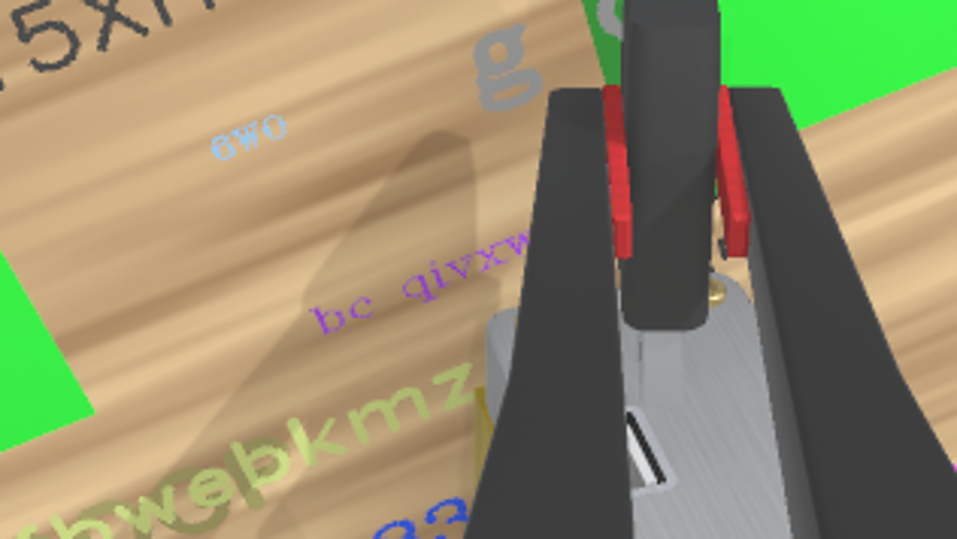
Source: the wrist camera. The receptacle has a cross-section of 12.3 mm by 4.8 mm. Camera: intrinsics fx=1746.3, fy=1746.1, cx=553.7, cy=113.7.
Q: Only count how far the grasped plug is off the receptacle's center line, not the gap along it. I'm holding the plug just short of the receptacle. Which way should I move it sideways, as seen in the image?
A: Left.
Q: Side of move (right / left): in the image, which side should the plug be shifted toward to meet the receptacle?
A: Left
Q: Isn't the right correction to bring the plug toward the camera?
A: Yes
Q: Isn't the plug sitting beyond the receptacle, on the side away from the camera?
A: Yes
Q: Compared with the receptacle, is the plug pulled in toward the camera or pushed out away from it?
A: Pushed out
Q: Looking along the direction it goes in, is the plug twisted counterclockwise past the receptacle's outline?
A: No.
